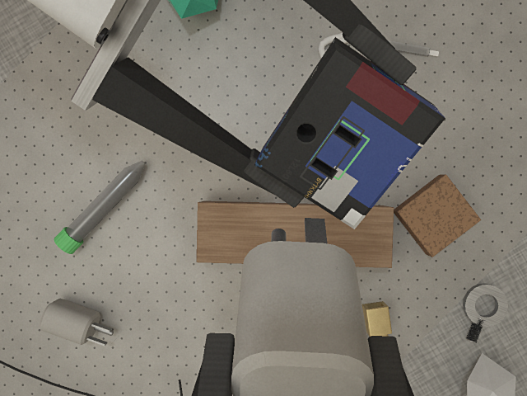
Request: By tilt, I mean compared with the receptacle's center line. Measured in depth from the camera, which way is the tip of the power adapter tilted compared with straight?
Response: Toward the camera

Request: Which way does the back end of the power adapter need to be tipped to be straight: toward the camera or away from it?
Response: The back end needs to be tipped toward the camera.

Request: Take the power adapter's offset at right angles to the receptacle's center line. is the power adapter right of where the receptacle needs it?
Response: no

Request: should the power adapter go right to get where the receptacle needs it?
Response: yes

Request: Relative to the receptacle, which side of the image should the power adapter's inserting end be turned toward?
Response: Right

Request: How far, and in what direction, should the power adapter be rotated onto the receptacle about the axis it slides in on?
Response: 29 degrees clockwise

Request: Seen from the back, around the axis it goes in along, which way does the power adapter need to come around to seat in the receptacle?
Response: Clockwise

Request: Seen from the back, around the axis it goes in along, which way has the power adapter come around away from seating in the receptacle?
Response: Counterclockwise

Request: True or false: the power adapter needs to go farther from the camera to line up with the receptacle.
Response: False

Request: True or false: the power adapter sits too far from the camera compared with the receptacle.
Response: True

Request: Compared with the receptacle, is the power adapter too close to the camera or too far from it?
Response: Too far
